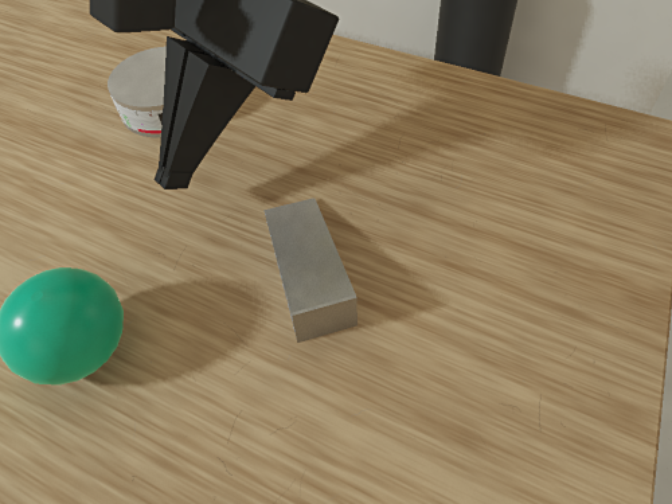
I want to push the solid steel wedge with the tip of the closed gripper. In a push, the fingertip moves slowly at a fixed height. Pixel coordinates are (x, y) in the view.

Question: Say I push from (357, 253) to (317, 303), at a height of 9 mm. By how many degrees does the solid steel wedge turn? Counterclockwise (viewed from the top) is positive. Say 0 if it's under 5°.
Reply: -23
